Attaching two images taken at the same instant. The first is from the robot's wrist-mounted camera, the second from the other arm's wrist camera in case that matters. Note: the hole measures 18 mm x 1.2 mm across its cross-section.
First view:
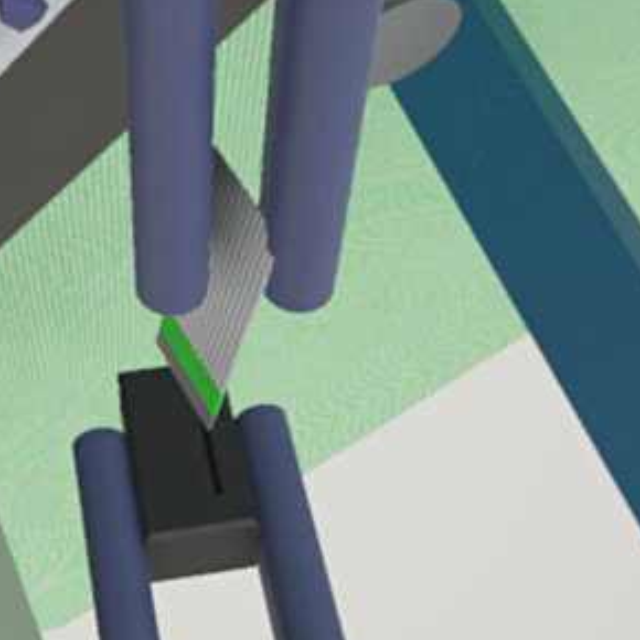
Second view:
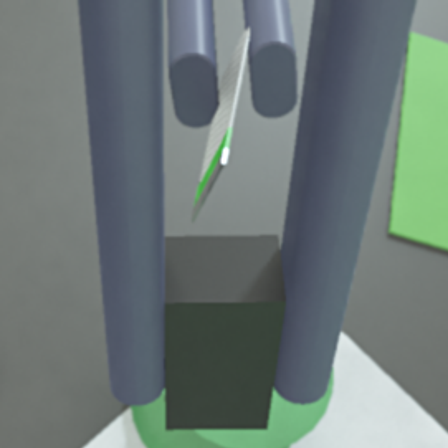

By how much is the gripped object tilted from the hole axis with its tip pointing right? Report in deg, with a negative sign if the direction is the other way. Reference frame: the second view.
-11

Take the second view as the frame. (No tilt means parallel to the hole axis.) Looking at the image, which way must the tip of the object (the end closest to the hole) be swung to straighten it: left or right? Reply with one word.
right

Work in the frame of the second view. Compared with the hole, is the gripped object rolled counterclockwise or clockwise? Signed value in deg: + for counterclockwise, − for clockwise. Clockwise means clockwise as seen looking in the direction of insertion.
+19

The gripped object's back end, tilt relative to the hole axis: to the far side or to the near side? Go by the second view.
Near side

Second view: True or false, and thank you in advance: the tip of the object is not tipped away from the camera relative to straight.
False

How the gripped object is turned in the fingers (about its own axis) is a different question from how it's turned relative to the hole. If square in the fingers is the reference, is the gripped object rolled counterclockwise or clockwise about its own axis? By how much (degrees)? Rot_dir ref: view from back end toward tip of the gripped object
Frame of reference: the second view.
Counterclockwise, 27°

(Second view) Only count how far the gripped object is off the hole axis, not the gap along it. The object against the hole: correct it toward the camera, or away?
away

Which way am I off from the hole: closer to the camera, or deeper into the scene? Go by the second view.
Closer to the camera.
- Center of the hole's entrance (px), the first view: (208, 447)
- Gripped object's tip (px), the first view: (182, 384)
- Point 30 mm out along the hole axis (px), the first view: (211, 342)
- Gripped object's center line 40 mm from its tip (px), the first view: (237, 217)
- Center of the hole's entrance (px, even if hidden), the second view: (238, 295)
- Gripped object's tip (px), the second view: (207, 194)
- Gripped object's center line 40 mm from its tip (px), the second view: (233, 63)
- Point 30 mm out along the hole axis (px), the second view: (230, 184)
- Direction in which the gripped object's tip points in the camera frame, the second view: [-0.18, 0.82, -0.54]
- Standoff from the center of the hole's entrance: 24 mm
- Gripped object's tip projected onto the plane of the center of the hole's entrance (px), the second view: (211, 284)
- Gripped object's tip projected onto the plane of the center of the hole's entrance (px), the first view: (183, 465)
